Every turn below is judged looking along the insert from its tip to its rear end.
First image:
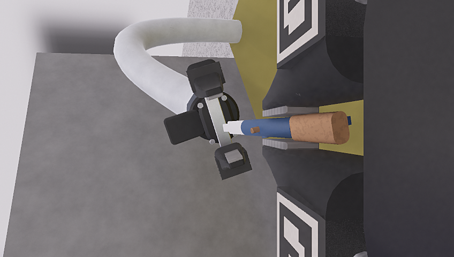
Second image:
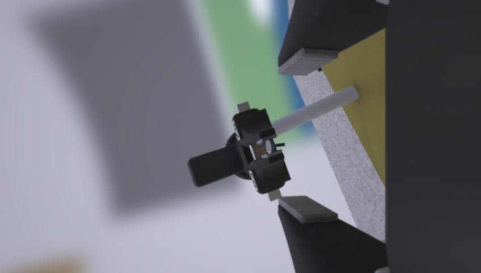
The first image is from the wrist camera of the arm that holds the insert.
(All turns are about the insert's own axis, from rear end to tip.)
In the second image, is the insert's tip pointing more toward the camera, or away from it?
Toward
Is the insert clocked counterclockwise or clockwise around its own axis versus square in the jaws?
Clockwise
